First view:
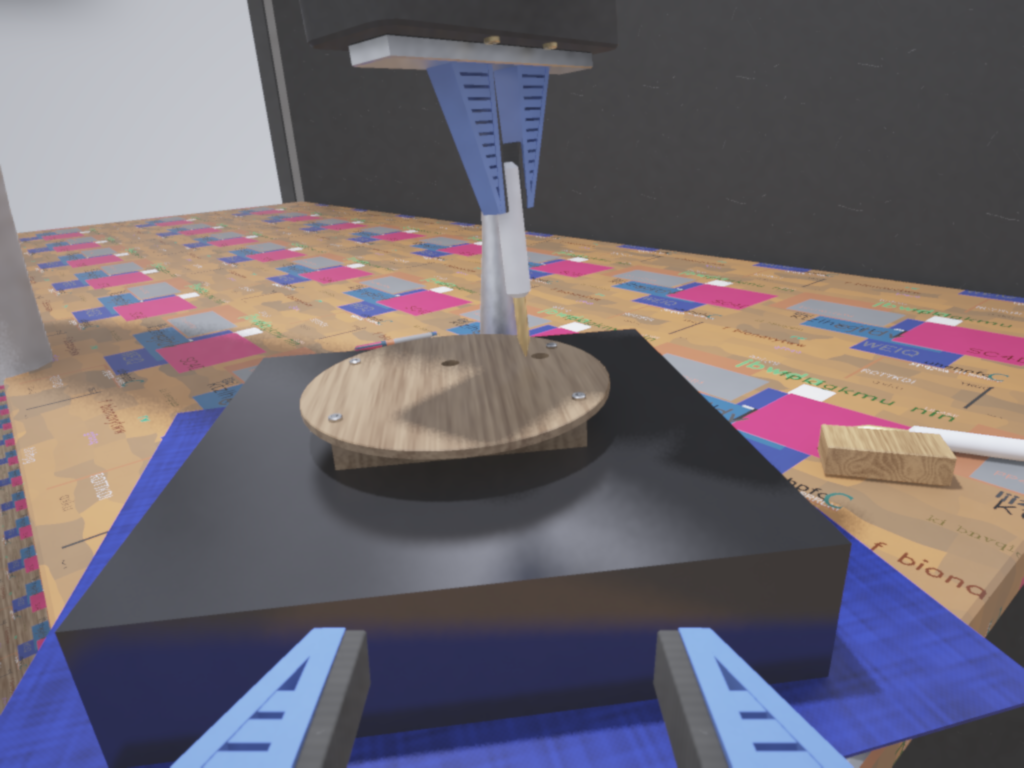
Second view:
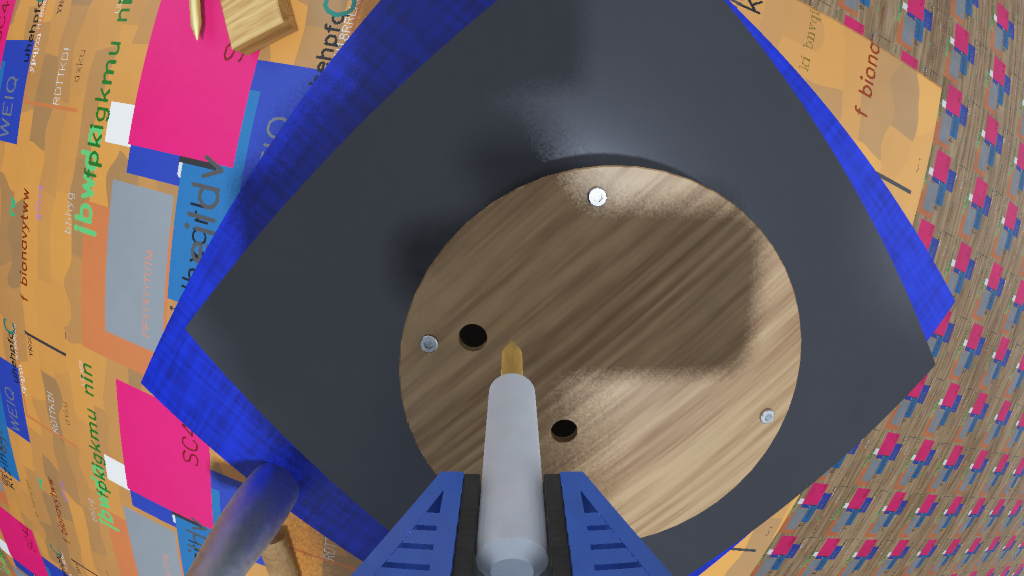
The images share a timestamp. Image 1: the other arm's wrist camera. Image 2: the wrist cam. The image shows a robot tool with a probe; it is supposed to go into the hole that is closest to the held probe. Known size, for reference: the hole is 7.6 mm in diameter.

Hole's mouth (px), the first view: (540,355)
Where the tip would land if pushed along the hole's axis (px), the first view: (526,363)
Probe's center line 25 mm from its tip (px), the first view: (519,295)
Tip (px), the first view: (525,356)
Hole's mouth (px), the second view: (472,337)

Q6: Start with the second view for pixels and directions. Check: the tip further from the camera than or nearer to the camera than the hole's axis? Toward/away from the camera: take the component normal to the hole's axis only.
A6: Nearer

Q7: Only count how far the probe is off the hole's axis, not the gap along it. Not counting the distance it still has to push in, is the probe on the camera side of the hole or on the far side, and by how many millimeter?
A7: On the camera side, 1.5 mm.
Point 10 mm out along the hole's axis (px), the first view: (539,332)
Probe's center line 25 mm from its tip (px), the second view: (512,389)
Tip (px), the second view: (512,341)
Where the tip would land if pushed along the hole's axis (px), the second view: (512,337)
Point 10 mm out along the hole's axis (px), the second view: (469,351)
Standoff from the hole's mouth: 3.1 mm

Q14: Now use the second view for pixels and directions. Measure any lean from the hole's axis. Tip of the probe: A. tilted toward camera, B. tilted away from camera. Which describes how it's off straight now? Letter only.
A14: A

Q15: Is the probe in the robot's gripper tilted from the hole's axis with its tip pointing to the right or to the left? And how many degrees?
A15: 1 deg left
